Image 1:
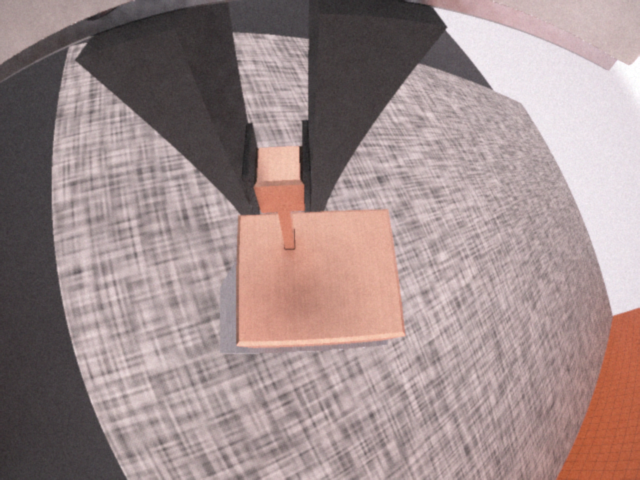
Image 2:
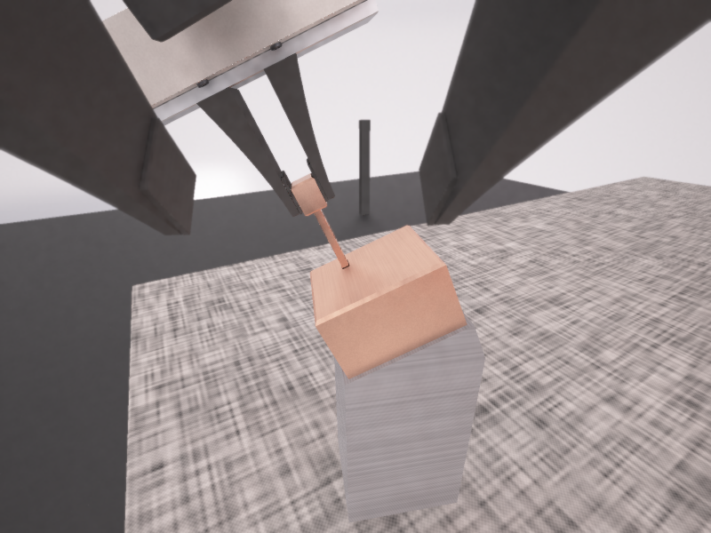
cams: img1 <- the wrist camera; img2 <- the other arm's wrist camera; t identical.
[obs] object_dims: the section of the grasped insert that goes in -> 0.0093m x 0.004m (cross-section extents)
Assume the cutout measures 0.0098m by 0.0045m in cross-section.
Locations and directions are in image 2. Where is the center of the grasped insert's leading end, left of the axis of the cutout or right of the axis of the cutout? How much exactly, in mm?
0.0 mm
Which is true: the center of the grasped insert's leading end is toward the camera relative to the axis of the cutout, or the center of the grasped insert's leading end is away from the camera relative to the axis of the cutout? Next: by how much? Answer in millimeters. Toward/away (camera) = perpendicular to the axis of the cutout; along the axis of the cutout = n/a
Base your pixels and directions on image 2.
0.0 mm
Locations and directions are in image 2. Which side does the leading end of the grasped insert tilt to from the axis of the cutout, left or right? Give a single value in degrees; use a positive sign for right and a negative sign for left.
0
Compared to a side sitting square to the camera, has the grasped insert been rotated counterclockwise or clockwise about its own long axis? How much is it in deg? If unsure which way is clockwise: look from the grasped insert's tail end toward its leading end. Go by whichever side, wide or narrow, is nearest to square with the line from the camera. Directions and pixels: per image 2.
Hard to tell from this view: probably between 16° clockwise and 14° counterclockwise. A closer look or another angle would help.
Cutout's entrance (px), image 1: (289, 238)
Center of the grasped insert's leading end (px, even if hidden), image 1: (289, 238)
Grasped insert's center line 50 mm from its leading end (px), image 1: (279, 173)
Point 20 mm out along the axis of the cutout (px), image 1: (286, 219)
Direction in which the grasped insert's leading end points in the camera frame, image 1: [-0.04, 0.35, 0.94]
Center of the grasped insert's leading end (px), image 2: (344, 263)
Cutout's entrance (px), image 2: (345, 264)
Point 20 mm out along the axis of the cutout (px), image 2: (330, 235)
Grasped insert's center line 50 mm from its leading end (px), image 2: (305, 188)
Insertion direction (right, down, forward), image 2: [0.40, 0.80, 0.46]
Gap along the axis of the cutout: 0.2 mm
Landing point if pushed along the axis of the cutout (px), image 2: (345, 264)
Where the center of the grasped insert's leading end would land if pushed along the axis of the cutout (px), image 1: (289, 238)
